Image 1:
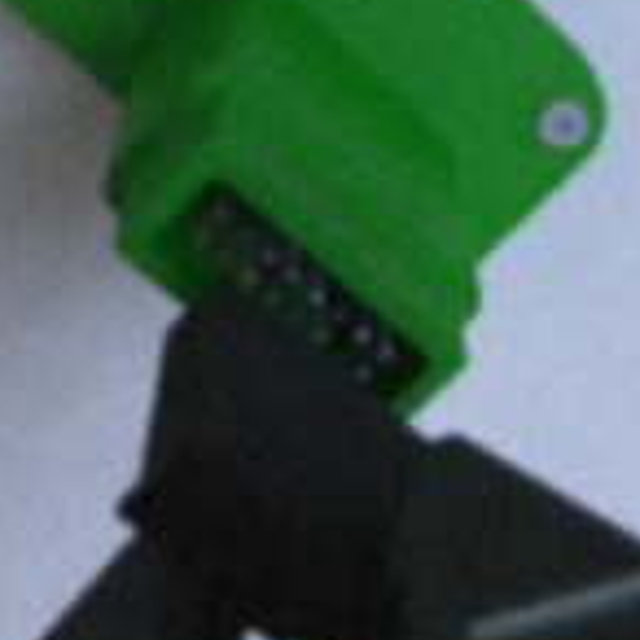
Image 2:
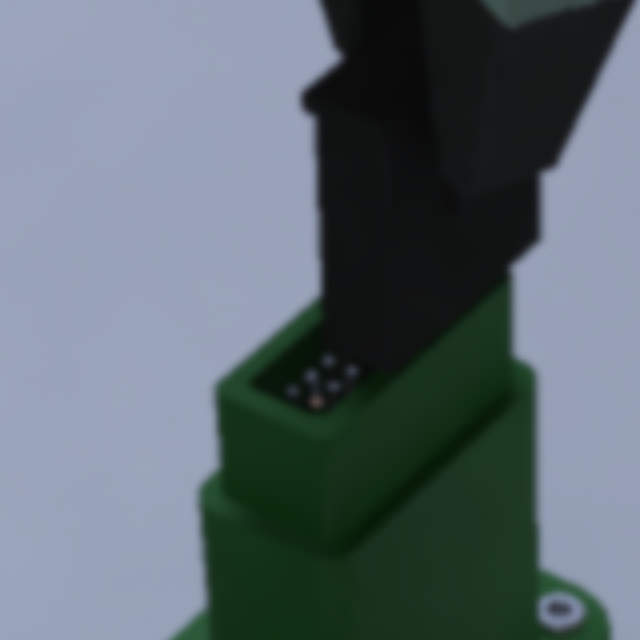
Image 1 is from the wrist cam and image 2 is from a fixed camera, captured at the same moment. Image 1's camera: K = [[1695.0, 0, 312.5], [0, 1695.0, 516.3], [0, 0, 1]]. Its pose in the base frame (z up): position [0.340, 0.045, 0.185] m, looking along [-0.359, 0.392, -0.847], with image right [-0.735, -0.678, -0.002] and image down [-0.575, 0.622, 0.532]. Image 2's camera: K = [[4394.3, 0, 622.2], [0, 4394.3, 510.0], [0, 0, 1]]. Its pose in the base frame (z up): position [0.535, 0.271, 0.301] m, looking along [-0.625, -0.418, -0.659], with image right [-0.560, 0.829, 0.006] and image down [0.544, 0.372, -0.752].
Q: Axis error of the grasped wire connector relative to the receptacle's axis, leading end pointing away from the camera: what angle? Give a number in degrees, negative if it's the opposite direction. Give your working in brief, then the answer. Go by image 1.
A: Leading end at (302, 390)
20 mm back along its center line: (298, 527)
If it were straight, that would be at (300, 525)
The difference has a component of 2.2 px away from the camera
At about 12.17 px/mm, that's 2.2 / 12.17 = 0.2 mm
Its rear end leans asin(0.2 / 20) = 1° that way, so its leading end points towards the camera
Final answer: -1
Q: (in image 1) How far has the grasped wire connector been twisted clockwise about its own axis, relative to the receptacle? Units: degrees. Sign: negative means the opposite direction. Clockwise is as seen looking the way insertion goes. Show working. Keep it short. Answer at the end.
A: Across its leading end, its midline runs from (191, 301) to (406, 474)
Matched to the receptacle, that would run from (192, 300) to (406, 475)
So it's rolled about 0°
Final answer: 0
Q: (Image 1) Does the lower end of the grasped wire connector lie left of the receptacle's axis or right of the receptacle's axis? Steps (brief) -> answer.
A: Leading end at (302, 390), receptacle at (294, 305)
Gap along the axis ≈ 2.9 mm
Pushed straight in, it lands at (302, 373)
Its miss has a component of 10.0 px right
Scale that way ≈ 12.53 px/mm
Offset = 10.0 / 12.53 = 0.8 mm
Final answer: Right
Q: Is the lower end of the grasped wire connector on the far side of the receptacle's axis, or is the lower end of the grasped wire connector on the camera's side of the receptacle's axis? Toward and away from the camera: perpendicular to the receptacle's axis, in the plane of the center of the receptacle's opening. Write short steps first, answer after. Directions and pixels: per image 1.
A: Image 1: leading end at (302, 390), receptacle at (294, 305)
Image 2: leading end at (434, 292), receptacle at (365, 329)
Let g be the gap along the axis, d the offset away from image 1's camera, and s the offset to the right in image 1
s ≈ 0.8 mm
In image 1 it looks 6.7 mm out along the axis: 0.42 g + 0.91 d - 0.01 s = 6.7
In image 2 it looks 3.0 mm out along the axis: 0.78 g + 0.04 d + 0.63 s = 3.0
Solving: g = 2.9 mm, d = 6.0 mm
Final answer: Far side
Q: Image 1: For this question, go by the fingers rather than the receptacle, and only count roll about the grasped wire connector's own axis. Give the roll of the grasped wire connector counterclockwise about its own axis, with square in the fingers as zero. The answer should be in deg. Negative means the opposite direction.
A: +27
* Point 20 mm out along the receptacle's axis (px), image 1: (290, 429)
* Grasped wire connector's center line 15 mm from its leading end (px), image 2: (431, 151)
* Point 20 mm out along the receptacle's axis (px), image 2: (357, 141)
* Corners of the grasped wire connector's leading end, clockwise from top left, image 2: (318, 346), (475, 209), (545, 239), (390, 378)
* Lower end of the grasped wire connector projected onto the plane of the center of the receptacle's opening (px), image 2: (434, 318)
